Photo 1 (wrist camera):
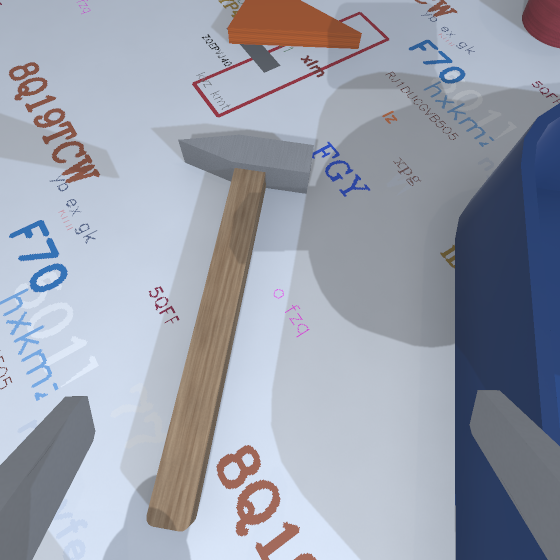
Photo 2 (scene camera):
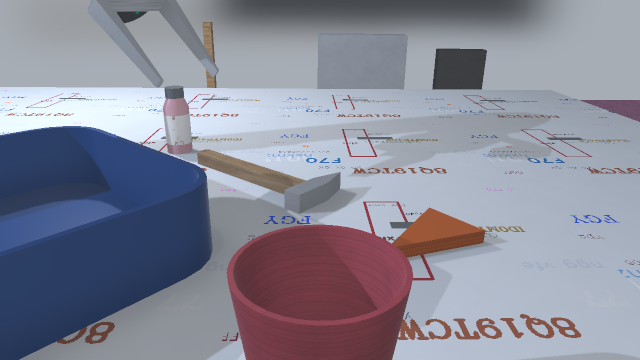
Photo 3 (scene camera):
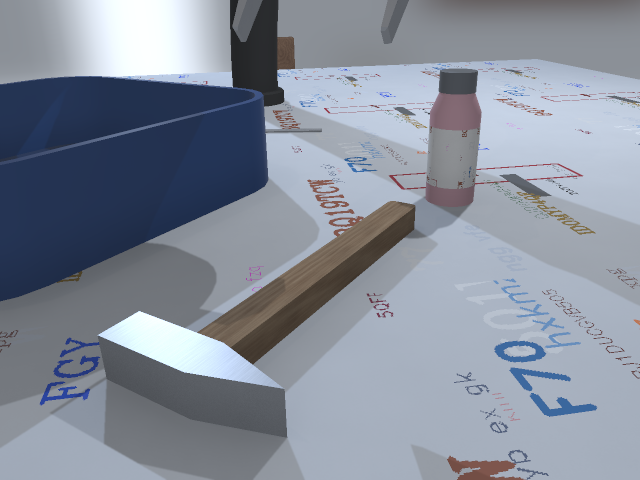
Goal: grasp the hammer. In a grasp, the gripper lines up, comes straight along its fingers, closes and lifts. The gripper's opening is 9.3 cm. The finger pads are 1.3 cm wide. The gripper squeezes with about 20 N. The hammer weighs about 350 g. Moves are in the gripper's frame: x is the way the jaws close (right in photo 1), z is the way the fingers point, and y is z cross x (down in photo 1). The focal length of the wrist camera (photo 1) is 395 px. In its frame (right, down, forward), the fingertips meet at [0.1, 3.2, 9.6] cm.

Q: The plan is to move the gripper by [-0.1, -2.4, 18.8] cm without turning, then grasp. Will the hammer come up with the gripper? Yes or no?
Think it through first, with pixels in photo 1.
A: Open fingertips: [202, 186] and [343, 186]
Their height above the table: 1.7 cm
Way in: clear.
The fingers overlap it by 0.7 cm from their tips.
Width at the pads: 2.1 cm
Once gripped, the pads press on it about 5° from head-on.
Weight: about 350 g
Center of mass: [253, 180]
The pads can hold that.
Answer: Yes

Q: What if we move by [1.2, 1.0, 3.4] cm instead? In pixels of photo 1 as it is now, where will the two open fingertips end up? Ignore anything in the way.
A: [175, 366] and [453, 363]

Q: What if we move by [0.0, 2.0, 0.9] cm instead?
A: [117, 448] and [445, 442]

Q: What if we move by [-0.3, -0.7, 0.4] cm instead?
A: [80, 379] and [457, 374]

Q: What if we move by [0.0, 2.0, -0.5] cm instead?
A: [97, 493] and [468, 486]

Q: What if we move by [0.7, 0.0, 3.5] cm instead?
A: [158, 338] and [443, 335]

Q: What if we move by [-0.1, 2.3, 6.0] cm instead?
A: [159, 356] and [389, 353]

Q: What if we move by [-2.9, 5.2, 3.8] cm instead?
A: [79, 454] and [325, 450]
